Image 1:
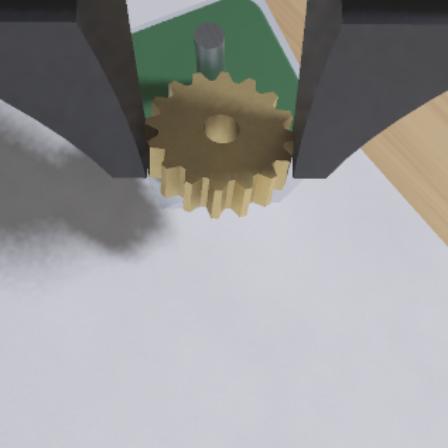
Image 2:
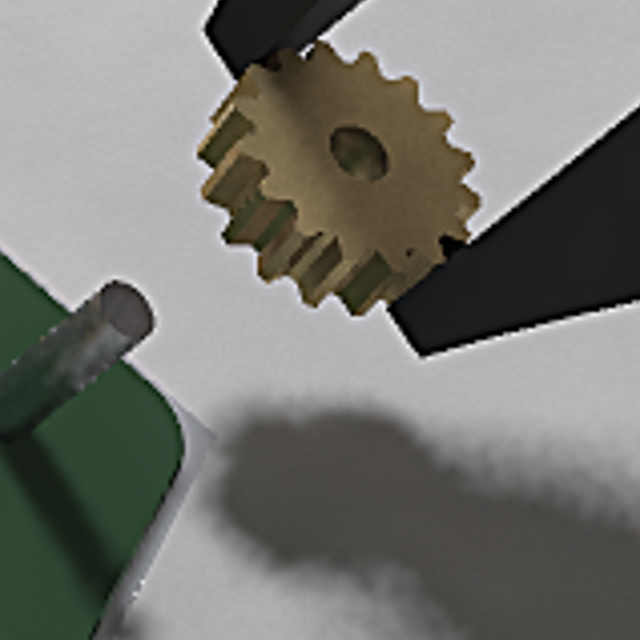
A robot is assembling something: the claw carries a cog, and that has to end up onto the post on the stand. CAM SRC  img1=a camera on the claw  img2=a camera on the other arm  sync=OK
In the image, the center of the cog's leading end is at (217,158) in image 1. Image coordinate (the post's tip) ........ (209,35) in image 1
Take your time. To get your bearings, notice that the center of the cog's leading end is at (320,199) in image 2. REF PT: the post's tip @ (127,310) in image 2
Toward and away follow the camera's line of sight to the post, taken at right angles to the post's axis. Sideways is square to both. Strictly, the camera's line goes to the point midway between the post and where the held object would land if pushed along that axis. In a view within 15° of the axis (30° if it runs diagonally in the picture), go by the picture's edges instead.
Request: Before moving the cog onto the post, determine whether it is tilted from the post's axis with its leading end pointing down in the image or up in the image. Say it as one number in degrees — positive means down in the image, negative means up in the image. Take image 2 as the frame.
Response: 8
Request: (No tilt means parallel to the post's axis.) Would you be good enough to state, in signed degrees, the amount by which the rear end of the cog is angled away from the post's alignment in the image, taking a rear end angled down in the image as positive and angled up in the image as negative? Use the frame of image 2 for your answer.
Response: -8°
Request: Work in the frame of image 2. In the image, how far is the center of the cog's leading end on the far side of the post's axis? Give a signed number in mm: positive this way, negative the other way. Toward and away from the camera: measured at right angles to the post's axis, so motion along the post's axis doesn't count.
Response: 33.1
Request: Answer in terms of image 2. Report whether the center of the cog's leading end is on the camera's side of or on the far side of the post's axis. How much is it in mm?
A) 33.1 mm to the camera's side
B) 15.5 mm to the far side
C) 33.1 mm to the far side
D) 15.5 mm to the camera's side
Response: C
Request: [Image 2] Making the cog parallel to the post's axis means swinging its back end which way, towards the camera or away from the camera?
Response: Away
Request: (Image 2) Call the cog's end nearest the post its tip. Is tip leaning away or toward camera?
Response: away
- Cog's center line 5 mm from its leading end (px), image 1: (219,142)
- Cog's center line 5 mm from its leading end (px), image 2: (341,174)
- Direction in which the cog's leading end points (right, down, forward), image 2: [-0.44, 0.51, 0.74]
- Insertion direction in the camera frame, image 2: [-0.62, 0.49, 0.62]
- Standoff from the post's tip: 4.3 mm
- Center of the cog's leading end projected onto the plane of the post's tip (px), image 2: (295,219)
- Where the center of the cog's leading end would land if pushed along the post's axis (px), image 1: (218,168)
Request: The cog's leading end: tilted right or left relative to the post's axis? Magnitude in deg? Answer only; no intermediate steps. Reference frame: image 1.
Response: Left, 6 degrees
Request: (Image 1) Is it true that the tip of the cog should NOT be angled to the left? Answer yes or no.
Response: yes
